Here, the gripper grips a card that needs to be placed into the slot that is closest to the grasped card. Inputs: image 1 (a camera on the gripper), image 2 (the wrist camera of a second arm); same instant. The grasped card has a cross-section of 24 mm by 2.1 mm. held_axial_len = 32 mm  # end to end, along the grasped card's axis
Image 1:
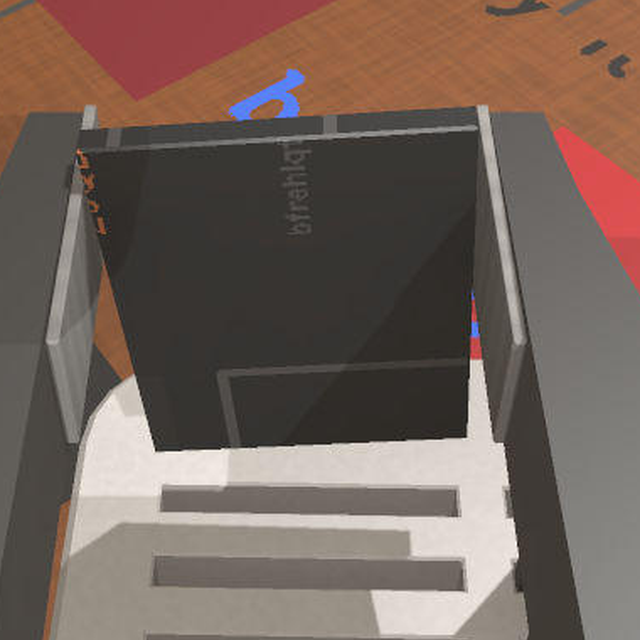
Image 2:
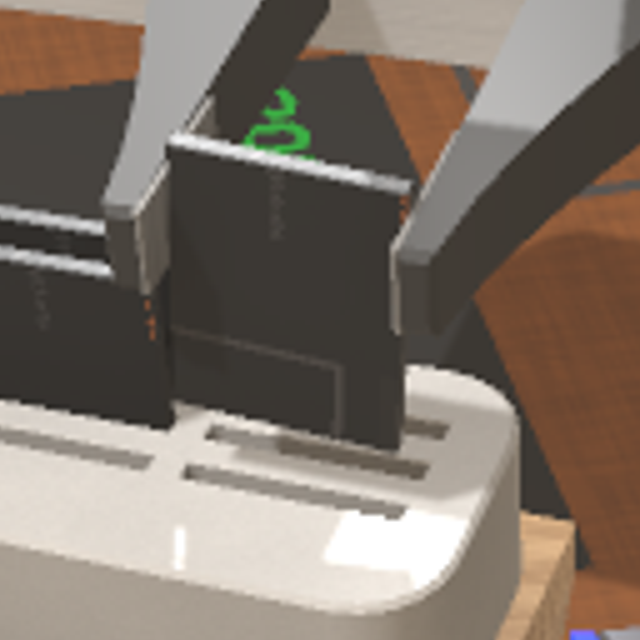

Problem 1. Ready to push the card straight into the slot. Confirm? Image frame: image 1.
No. Swing the card's back end 5° right, pivoting on its leading end. Then guide it straight in.
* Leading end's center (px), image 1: (310, 435)
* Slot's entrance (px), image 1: (308, 498)
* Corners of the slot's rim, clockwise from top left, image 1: (162, 482), (456, 487), (458, 515), (159, 510)
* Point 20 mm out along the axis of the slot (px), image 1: (312, 346)
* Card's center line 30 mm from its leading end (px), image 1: (277, 152)
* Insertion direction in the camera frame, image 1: [0.00, 0.70, 0.71]
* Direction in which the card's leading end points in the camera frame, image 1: [0.08, 0.69, 0.72]
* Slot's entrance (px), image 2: (292, 490)
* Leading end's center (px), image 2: (287, 422)
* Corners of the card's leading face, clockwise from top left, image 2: (180, 390), (402, 442), (396, 455), (173, 402)
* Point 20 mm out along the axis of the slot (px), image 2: (279, 337)
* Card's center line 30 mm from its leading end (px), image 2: (289, 179)
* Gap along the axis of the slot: 9.1 mm
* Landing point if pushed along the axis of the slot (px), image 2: (293, 490)
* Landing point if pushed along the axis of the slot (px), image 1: (308, 498)
